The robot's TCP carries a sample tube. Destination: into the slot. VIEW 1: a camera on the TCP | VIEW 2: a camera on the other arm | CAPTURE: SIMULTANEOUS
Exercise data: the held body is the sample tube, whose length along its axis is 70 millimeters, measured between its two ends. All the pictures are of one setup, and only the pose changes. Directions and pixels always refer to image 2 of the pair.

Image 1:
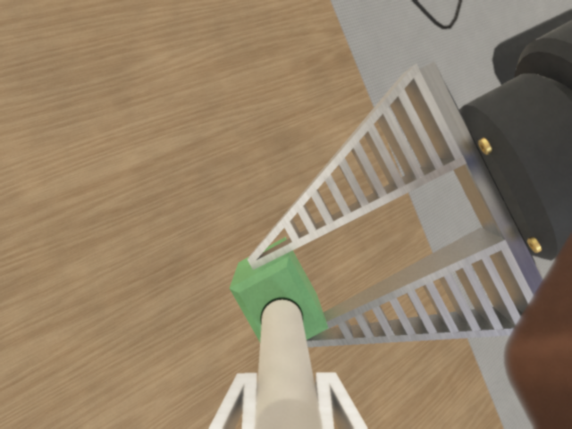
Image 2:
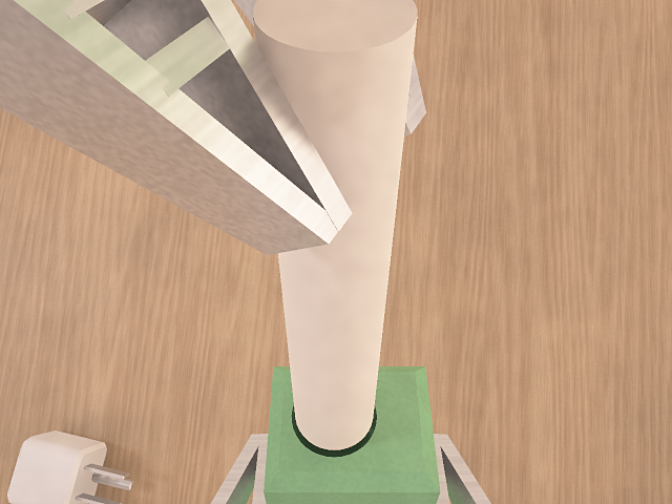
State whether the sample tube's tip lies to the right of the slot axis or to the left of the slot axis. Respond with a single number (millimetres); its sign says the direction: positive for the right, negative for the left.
0
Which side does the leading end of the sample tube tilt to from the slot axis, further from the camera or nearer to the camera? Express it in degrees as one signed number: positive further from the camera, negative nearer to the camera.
0
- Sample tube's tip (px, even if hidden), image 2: (334, 414)
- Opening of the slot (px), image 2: (334, 415)
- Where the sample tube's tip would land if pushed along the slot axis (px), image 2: (334, 415)

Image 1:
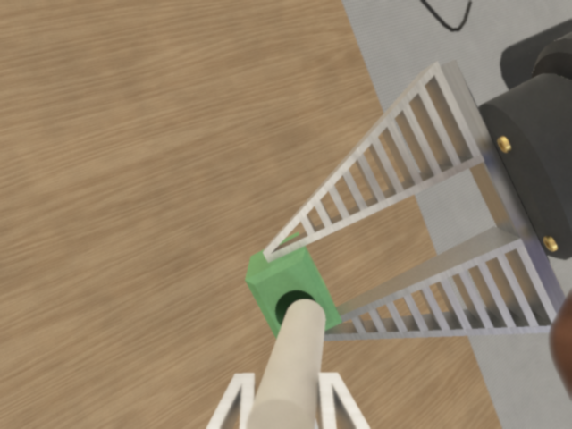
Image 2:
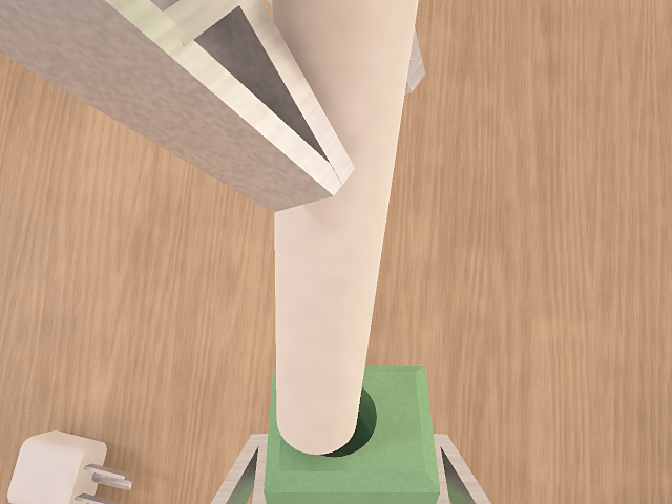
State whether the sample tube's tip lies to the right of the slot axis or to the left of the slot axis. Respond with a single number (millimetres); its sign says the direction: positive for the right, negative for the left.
-3
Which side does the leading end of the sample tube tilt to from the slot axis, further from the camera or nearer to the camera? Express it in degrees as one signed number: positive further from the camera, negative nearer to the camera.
-7
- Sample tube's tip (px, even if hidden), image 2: (316, 421)
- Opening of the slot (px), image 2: (334, 415)
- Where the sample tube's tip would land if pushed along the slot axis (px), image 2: (316, 425)
